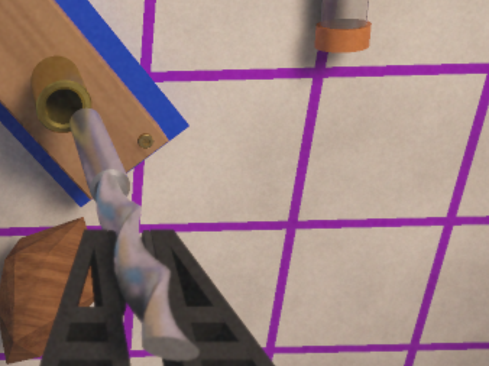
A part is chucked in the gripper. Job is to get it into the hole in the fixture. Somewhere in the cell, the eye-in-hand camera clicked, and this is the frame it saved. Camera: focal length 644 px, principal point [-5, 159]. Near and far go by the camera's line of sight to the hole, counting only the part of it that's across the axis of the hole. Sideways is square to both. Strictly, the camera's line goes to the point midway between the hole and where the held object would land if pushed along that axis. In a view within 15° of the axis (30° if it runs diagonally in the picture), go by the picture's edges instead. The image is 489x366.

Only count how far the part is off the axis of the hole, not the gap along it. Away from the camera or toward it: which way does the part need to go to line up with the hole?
toward

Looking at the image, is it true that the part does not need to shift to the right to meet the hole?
Yes

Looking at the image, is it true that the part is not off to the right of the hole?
No
